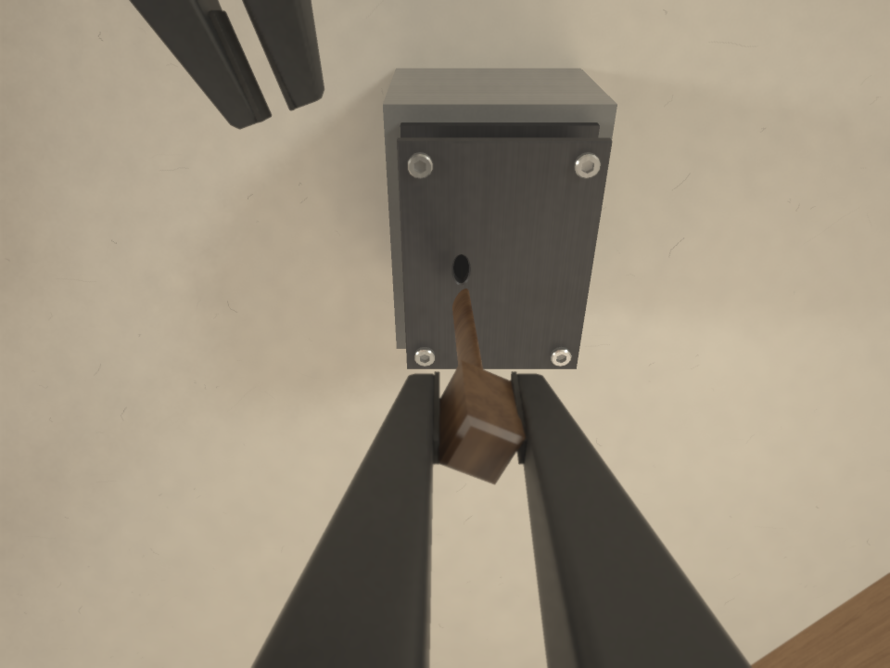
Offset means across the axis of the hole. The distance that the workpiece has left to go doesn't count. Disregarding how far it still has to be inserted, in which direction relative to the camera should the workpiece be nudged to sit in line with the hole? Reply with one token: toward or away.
toward
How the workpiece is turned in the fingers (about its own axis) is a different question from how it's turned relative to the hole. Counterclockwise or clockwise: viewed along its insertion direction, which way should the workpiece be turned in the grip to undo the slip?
It should be turned counterclockwise in the grip.
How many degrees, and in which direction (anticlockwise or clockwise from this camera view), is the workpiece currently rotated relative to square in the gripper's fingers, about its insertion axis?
26°, clockwise
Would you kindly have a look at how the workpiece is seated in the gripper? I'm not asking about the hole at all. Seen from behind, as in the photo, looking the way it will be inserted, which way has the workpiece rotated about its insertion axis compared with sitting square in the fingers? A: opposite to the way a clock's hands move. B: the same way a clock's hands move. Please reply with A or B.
B
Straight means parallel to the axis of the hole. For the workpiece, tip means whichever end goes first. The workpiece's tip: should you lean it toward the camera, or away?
toward
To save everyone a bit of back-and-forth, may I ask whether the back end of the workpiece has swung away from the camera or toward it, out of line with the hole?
Toward
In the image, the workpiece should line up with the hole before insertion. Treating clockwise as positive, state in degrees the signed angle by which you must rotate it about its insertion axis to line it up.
-26°
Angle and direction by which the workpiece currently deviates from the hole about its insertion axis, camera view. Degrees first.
26° clockwise
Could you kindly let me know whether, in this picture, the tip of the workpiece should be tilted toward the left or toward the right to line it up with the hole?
The tip should be tilted toward the right.
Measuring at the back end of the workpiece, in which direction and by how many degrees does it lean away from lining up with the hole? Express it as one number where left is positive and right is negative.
-2°
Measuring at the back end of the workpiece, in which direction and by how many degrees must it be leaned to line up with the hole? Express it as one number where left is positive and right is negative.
+2°
